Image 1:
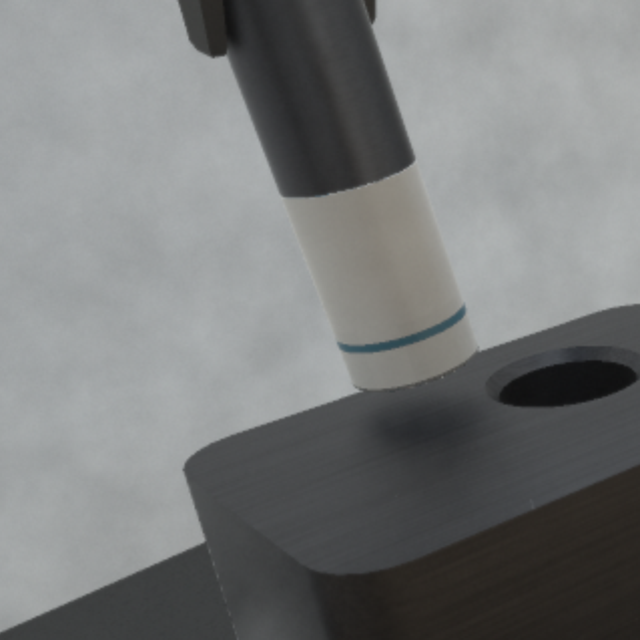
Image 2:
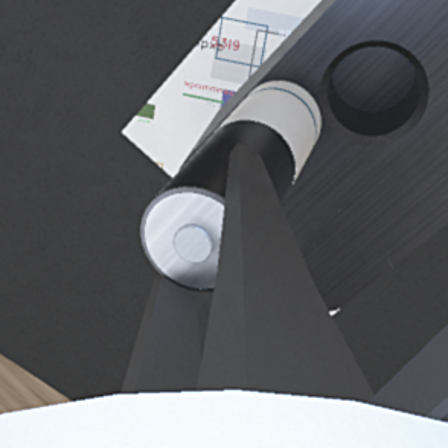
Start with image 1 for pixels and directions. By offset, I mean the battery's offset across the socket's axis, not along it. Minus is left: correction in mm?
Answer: 24 mm
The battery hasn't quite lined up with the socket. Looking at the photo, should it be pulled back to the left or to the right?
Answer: It should be pulled back to the right.
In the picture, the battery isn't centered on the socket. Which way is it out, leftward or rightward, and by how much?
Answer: Leftward, 24 mm
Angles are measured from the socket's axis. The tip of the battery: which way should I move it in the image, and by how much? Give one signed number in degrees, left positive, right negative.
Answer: 6°
